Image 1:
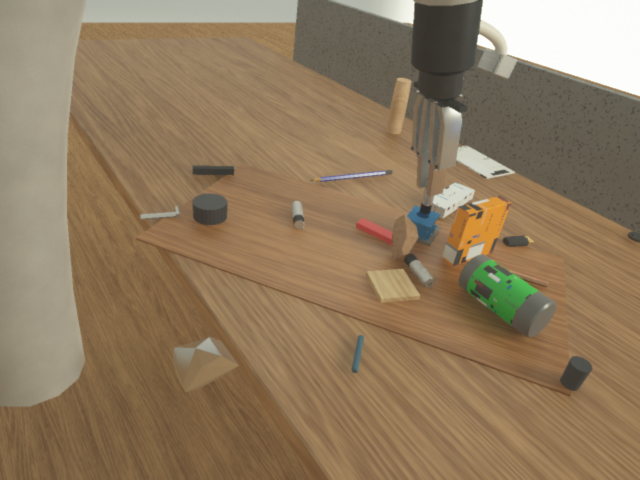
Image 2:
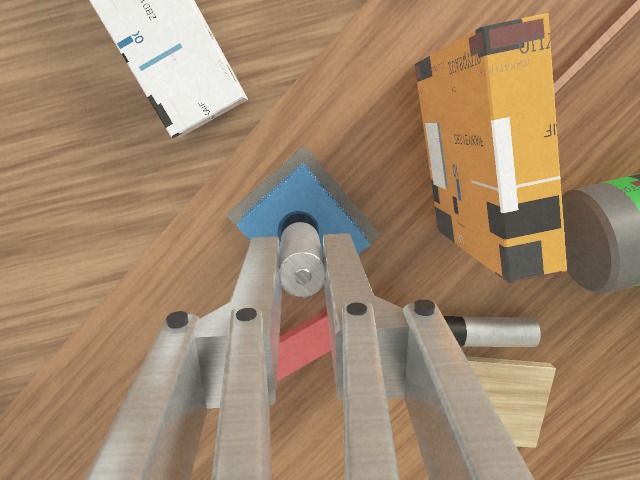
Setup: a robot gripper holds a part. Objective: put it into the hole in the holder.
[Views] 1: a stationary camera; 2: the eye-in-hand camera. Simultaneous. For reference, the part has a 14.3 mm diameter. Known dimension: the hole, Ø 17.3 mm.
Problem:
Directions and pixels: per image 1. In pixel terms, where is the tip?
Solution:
[424, 211]
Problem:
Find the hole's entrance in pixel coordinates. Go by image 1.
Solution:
[422, 214]
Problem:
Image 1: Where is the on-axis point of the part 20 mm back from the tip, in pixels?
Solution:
[427, 199]
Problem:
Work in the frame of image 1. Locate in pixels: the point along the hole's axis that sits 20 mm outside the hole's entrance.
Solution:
[426, 201]
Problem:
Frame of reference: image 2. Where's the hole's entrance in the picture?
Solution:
[298, 231]
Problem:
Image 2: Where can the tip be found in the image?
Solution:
[299, 230]
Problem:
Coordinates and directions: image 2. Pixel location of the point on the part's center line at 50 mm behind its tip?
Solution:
[302, 275]
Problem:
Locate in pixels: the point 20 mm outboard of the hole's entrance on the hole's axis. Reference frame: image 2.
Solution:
[298, 243]
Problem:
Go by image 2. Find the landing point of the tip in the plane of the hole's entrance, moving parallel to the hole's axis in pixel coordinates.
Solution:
[299, 228]
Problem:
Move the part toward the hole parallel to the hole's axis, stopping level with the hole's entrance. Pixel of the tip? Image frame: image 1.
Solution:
[424, 214]
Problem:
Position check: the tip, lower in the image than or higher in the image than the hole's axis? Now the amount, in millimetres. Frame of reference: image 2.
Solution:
higher, 1.5 mm
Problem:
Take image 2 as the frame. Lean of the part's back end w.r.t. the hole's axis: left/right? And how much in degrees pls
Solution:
right, 1°
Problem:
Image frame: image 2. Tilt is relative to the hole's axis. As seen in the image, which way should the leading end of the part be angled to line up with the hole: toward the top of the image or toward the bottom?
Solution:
bottom
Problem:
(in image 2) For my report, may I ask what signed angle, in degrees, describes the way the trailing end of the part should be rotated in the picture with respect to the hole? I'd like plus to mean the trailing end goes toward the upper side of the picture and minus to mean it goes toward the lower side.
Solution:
+3°
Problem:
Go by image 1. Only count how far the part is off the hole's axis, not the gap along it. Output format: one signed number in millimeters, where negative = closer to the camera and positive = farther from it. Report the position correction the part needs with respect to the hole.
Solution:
-0.6
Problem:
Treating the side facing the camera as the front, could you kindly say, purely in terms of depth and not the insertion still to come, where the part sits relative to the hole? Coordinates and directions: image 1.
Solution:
Behind it
